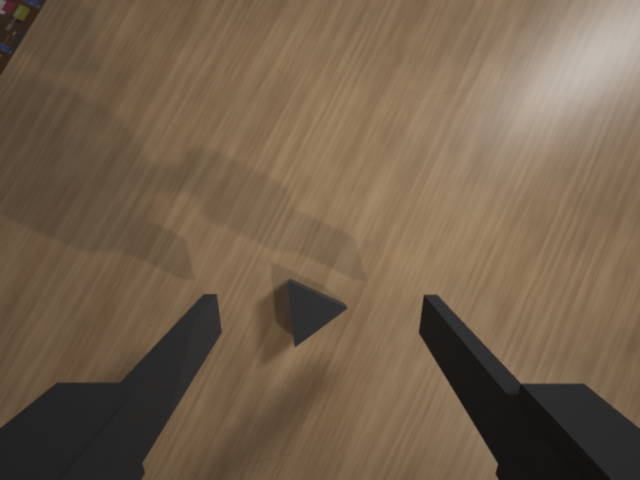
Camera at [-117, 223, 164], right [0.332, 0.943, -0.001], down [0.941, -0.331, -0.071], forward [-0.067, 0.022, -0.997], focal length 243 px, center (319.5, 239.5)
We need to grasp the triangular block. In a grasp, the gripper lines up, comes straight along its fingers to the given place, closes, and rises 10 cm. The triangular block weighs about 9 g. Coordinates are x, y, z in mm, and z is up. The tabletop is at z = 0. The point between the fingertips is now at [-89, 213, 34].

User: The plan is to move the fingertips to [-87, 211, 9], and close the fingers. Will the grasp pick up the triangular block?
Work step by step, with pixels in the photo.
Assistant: Open fingertips: [234, 308] and [401, 309]
Their height above the table: 9 mm
Way in: clear.
The fingers overlap it by 10 mm from their tips.
Width at the pads: 35 mm
Once gripped, the pads press on it head-on.
Weight: about 9 g
Center of mass: [310, 309]
The pads can hold that.
Answer: Yes.

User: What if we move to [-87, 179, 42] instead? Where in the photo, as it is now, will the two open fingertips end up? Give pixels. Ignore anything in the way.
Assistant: [147, 346] and [363, 346]
